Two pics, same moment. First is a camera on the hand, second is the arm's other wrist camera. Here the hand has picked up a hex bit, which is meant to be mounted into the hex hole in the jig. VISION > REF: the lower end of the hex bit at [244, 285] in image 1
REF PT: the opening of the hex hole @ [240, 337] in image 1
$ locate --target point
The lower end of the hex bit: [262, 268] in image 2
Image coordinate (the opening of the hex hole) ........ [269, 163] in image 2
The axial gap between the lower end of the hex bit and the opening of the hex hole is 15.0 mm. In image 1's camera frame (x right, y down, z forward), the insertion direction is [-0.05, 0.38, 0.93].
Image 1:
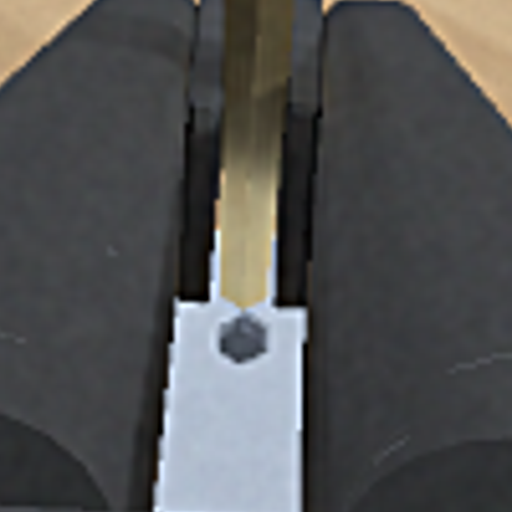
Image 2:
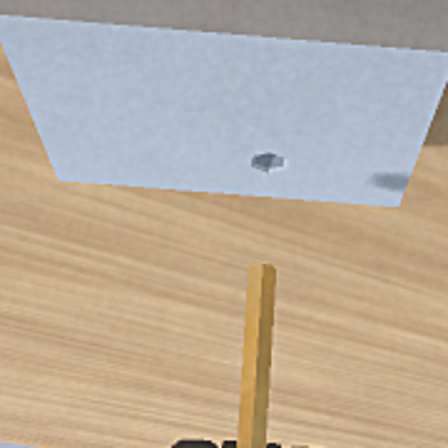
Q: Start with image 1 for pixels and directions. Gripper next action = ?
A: It's lined up and straight, so push it straight in.
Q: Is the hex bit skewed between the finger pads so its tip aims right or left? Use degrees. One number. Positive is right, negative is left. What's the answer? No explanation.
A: 0.3
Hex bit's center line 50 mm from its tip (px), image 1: [259, 10]
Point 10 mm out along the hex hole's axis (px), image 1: [243, 303]
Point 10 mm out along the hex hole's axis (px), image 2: [264, 233]
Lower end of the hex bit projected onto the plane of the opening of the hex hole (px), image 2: [269, 163]
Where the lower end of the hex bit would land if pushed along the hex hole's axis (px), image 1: [240, 337]
